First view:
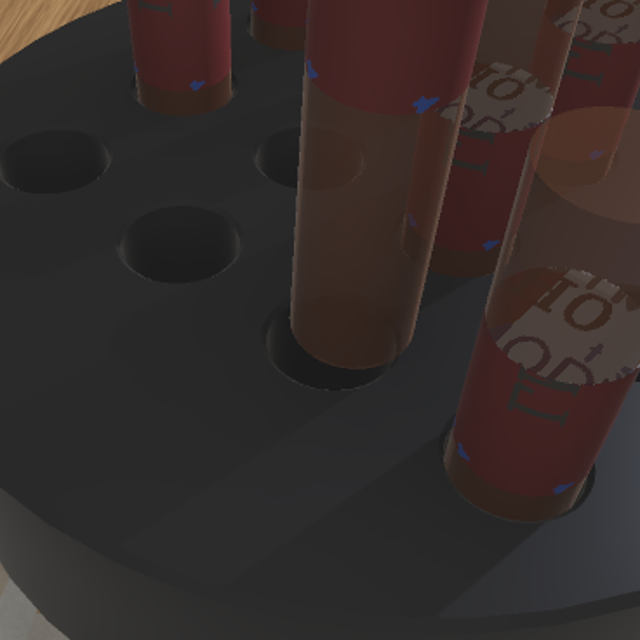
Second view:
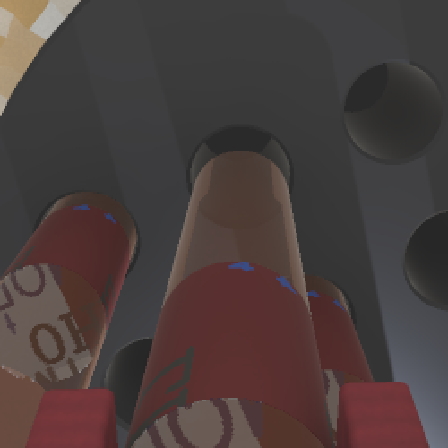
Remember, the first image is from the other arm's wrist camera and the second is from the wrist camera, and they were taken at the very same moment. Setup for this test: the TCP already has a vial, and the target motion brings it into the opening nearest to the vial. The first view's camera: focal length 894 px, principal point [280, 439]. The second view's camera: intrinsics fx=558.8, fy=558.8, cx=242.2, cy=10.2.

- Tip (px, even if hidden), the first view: [351, 324]
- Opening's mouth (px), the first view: [331, 337]
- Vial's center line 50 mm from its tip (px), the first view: [384, 85]
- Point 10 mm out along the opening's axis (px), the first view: [335, 298]
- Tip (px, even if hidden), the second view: [240, 196]
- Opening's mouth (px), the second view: [240, 177]
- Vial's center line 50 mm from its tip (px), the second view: [235, 323]
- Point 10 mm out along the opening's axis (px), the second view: [241, 193]
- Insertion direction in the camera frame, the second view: [-0.03, -0.07, 1.00]
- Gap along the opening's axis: 1.7 mm
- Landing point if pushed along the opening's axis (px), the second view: [240, 193]
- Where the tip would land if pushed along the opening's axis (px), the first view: [350, 331]

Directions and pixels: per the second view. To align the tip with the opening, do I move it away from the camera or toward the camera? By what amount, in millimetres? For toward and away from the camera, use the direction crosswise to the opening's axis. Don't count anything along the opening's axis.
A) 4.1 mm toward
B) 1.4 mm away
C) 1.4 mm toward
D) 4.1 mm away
A

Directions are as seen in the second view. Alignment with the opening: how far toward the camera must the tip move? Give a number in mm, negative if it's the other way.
+4.1

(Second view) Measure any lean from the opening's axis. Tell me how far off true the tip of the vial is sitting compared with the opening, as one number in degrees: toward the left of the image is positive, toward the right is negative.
-2°

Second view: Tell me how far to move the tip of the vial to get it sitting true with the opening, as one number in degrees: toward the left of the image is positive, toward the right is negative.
2°
